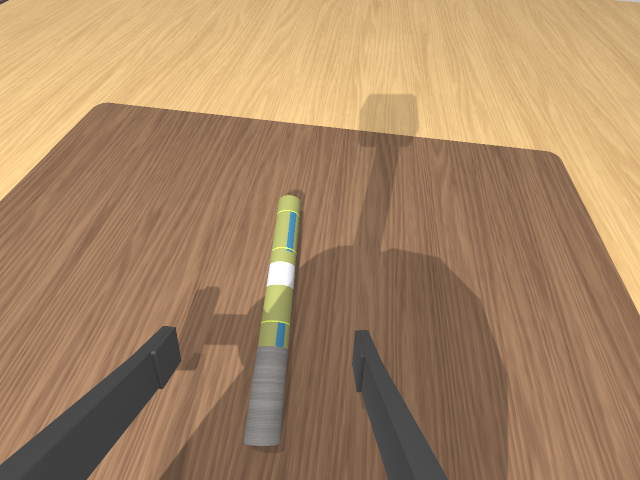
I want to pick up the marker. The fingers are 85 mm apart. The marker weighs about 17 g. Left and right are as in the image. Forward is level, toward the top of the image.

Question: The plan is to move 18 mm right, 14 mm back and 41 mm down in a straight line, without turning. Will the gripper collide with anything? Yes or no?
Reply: Yes
